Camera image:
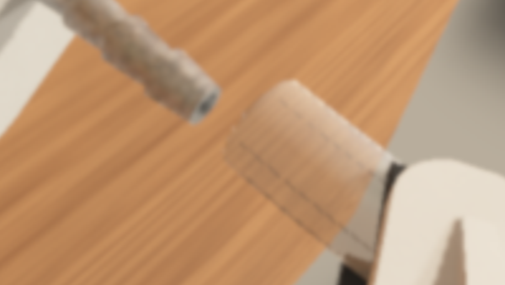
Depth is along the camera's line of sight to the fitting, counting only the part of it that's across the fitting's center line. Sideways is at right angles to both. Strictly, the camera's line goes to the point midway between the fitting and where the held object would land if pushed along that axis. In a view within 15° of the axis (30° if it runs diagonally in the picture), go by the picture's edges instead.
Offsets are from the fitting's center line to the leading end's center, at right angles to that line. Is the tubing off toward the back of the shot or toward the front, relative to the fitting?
Toward the back

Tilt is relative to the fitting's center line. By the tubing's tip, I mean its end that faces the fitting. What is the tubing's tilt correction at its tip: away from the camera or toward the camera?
The tip needs 5° toward the camera.

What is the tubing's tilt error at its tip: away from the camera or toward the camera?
The tip is off by 5° away from the camera.

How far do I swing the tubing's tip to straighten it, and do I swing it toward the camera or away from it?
5°, toward the camera

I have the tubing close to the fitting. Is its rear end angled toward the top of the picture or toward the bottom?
Bottom

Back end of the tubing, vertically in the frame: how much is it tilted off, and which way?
4°, down

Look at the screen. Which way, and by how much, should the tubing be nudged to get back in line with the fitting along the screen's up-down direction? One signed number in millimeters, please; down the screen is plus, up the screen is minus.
+2.0 mm

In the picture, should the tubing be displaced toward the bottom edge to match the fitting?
Yes
